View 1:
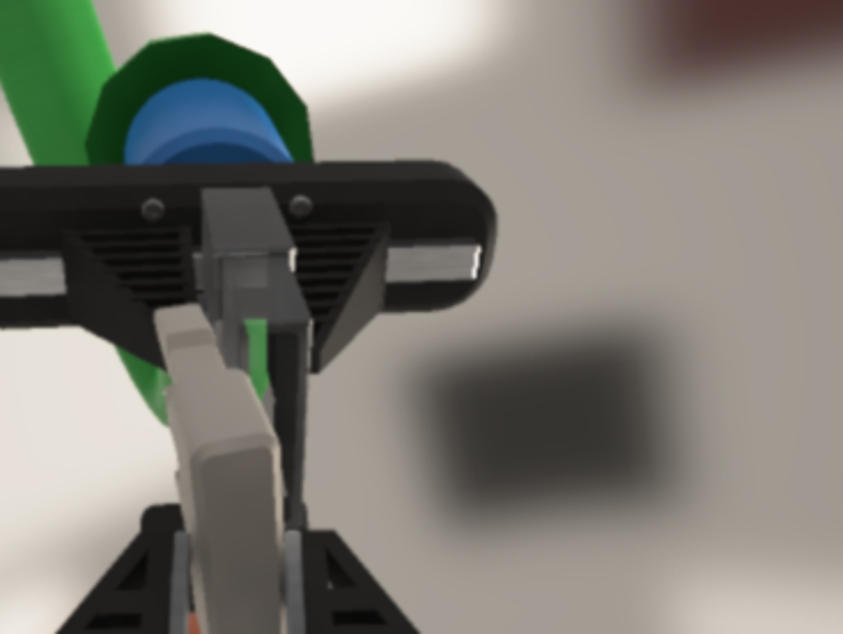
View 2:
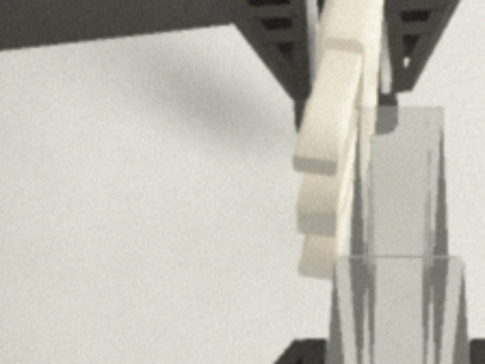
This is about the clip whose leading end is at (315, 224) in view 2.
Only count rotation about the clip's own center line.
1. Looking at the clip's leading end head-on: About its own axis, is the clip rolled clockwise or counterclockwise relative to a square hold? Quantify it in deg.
3.7° clockwise
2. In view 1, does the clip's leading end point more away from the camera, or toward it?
Away
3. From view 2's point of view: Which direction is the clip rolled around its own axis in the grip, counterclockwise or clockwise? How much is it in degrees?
3.7° clockwise
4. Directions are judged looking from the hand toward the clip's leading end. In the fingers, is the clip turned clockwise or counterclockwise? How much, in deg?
3.7° counterclockwise
